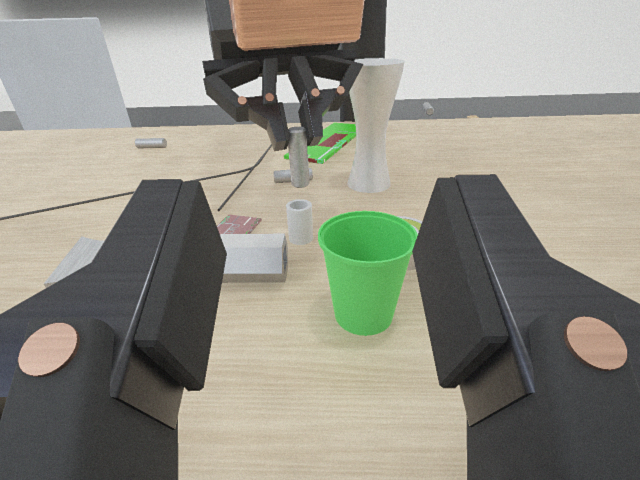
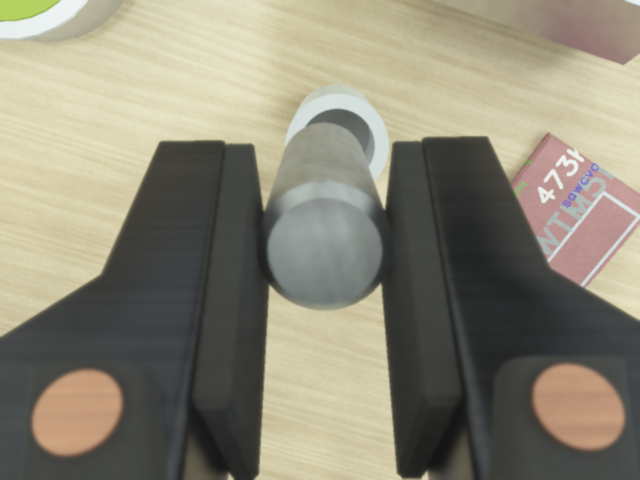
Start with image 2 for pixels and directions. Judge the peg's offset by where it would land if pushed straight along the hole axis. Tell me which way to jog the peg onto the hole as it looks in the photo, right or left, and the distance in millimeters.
Right, 2.0 millimeters

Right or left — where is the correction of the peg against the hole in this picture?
Right
